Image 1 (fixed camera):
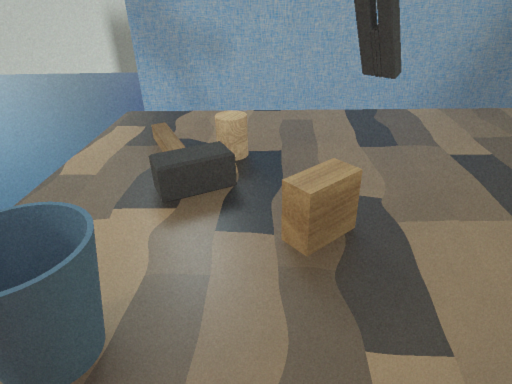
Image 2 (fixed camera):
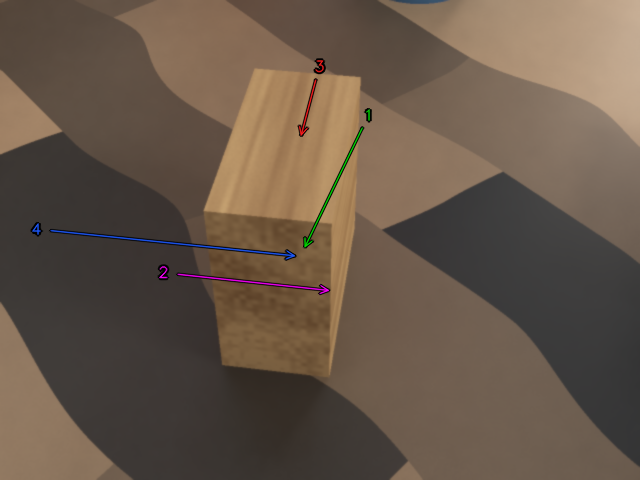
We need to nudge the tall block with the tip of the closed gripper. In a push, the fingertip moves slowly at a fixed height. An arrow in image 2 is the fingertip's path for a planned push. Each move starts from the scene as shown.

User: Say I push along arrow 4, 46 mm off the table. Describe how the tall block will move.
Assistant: It slides, and turns counterclockwise by about 45° (seen from above).

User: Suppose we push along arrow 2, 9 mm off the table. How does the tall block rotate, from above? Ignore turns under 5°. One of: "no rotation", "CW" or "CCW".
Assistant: CCW
